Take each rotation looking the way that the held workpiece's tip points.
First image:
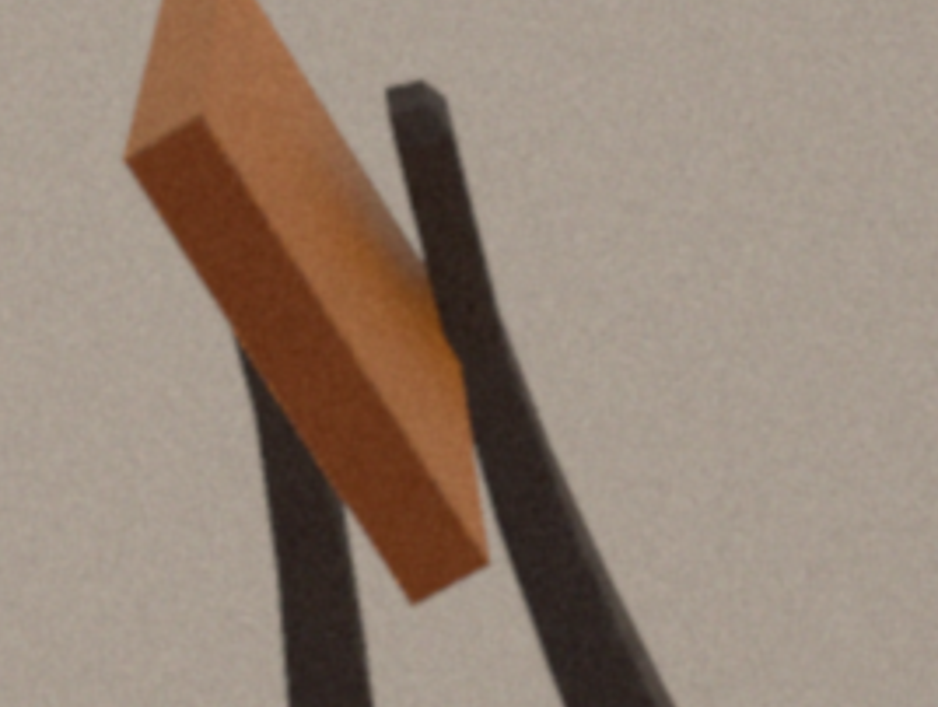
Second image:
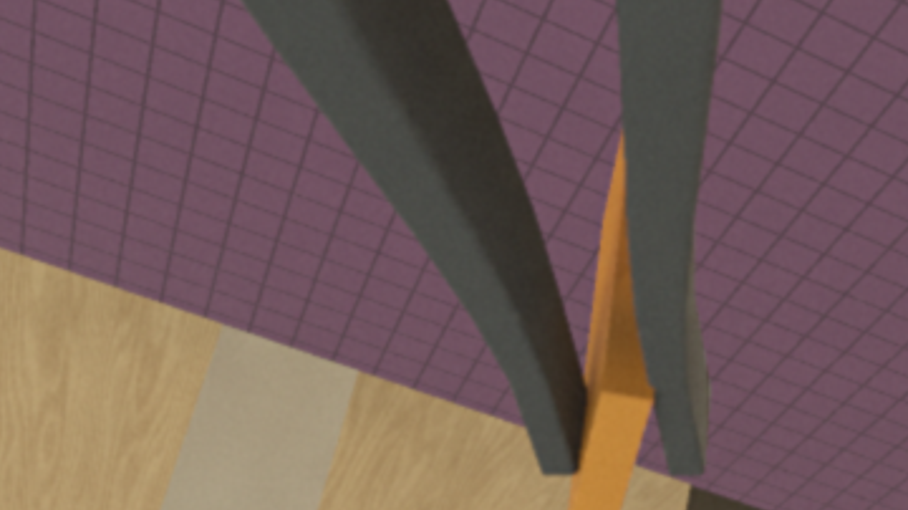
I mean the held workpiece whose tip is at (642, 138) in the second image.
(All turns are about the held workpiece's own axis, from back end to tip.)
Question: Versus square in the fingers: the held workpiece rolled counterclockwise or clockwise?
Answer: clockwise
